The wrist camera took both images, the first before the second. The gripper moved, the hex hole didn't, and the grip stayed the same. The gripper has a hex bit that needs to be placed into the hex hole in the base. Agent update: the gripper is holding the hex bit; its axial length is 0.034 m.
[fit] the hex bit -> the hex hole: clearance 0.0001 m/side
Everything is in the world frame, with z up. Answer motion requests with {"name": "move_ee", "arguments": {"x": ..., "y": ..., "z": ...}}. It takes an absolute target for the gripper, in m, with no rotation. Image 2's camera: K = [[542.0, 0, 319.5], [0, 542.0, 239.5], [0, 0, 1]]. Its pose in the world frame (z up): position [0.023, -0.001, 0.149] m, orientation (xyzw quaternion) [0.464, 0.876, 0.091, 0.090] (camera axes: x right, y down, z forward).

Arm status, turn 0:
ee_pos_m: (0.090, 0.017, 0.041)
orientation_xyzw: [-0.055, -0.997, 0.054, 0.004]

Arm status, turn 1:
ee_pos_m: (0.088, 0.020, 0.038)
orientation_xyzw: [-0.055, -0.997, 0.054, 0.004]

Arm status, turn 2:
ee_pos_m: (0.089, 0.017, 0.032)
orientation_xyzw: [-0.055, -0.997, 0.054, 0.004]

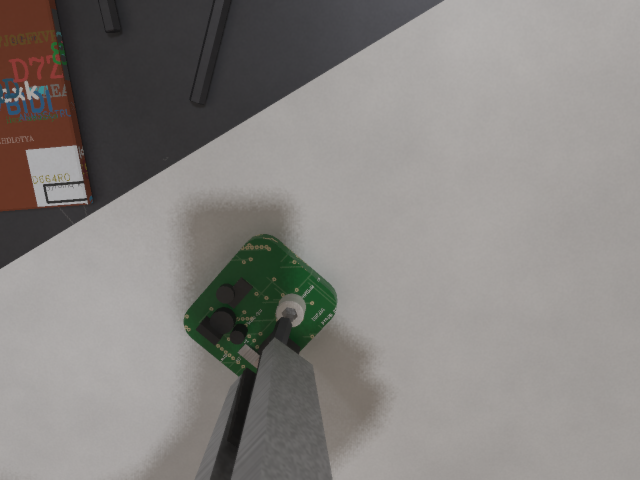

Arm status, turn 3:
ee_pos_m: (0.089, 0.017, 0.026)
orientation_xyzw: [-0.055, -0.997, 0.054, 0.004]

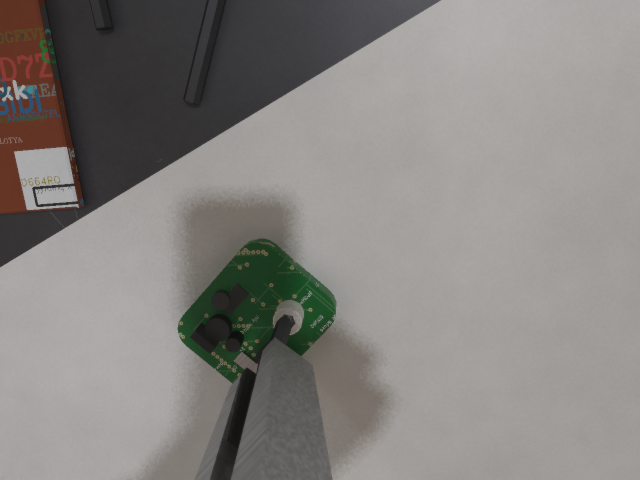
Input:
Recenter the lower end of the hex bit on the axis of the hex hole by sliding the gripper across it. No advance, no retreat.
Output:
{"name": "move_ee", "arguments": {"x": 0.088, "y": 0.017, "z": 0.026}}

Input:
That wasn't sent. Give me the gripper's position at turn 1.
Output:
(0.088, 0.020, 0.038)
